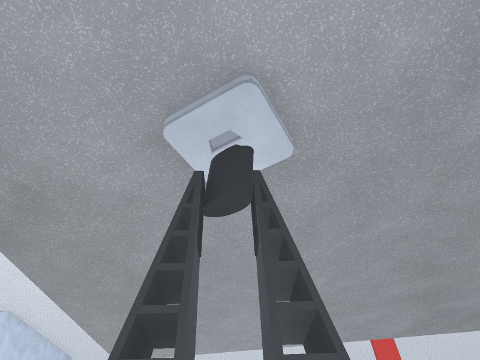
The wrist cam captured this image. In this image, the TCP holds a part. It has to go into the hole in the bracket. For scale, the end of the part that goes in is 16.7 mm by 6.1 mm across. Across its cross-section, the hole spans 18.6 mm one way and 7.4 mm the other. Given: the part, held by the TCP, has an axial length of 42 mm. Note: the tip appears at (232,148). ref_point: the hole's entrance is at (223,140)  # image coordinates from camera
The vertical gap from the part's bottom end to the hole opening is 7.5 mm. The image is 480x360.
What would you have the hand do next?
Swing the part's rear end 6.1 deg right and 3.4 deg away from the camera, pivoting on its tip. Shift the part 4.8 mm left and 0.7 mm away from the camera. Then push it straight in.
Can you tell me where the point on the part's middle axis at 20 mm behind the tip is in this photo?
(229,172)
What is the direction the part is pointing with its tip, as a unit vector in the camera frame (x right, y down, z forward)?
[0.05, -0.66, 0.75]
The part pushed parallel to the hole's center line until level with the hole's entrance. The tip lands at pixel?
(232,139)
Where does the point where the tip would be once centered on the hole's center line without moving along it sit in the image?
(223,149)
